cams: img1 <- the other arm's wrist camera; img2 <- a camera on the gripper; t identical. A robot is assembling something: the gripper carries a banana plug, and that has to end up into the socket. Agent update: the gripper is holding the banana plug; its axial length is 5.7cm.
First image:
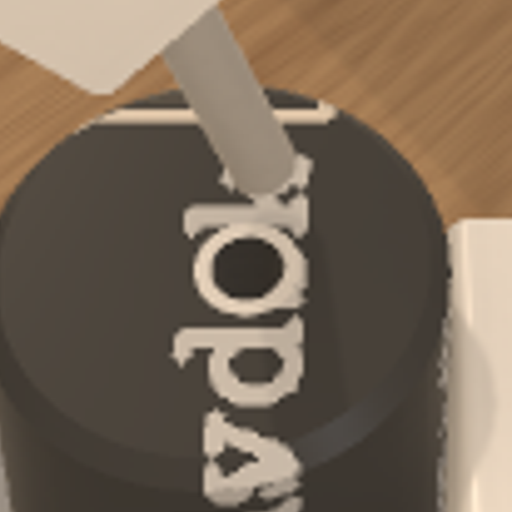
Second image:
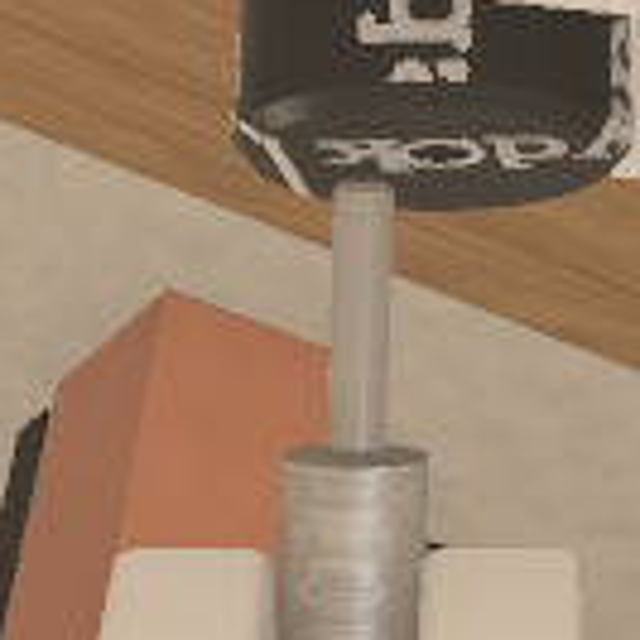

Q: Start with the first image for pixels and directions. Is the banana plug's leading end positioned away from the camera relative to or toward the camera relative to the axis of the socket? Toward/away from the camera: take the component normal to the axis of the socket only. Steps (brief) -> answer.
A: The first image: leading end at (268, 175), socket at (247, 268)
The second image: leading end at (364, 181), socket at (439, 153)
Let g be the gap along the axis, d the offset away from the first image's camera, and s the offset to the right in the first image
s ≈ 1.5 mm
In the first image it looks 5.1 mm out along the axis: 0.58 g + 0.81 d - 0.01 s = 5.1
In the second image it looks 1.9 mm out along the axis: 0.96 g + 0.06 d - 0.28 s = 1.9
Solving: g = 2.1 mm, d = 4.8 mm
Final answer: away
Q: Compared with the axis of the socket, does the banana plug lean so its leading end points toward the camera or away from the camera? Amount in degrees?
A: toward, 5 degrees
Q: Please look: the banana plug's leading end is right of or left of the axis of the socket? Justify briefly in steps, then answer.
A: Leading end at (268, 175), socket at (247, 268)
Gap along the axis ≈ 2.1 mm
Pushed straight in, it lands at (269, 197)
Its miss has a component of 25.6 px right
Scale that way ≈ 17.14 px/mm
Offset = 25.6 / 17.14 = 1.5 mm
Final answer: right
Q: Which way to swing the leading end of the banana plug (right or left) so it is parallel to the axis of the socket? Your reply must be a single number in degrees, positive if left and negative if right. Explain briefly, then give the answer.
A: Leading end at (268, 175)
10 mm back along its center line: (206, 61)
If it were straight, that would be at (263, 62)
The difference has a component of 56.8 px left
At about 17.77 px/mm, that's 56.8 / 17.77 = 3.2 mm
Its rear end leans asin(3.2 / 10) = 19° that way, so its leading end points right
Final answer: 19
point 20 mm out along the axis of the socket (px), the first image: (234, 35)
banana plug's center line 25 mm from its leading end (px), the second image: (352, 563)
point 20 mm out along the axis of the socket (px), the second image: (433, 455)
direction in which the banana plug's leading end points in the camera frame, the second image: [0.02, -0.99, 0.10]
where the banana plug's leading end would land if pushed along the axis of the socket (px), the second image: (365, 151)
